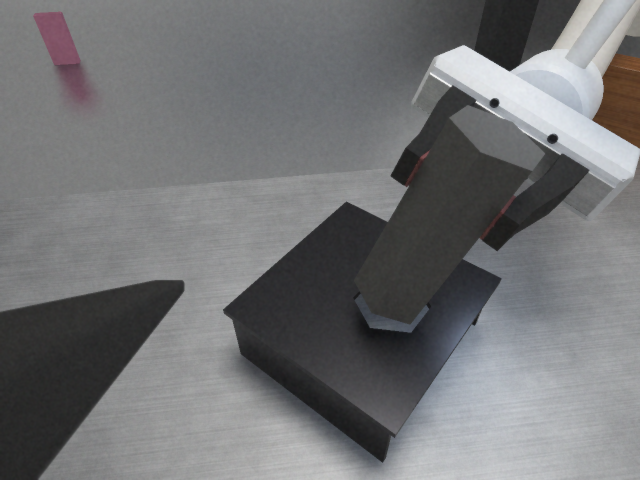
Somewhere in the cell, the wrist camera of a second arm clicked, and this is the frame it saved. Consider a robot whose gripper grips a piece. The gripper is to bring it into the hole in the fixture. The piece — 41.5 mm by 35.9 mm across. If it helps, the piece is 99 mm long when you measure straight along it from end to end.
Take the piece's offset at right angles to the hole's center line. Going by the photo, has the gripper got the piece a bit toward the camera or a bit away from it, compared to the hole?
A bit toward the camera, 6 mm.
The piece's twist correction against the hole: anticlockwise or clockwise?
The twist correction is clockwise.
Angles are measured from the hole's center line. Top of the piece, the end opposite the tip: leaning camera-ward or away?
Away
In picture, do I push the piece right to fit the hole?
Yes
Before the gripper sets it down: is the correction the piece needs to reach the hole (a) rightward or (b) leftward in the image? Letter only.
a
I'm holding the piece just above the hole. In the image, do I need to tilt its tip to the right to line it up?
Yes
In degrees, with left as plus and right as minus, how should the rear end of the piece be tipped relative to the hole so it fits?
+18°
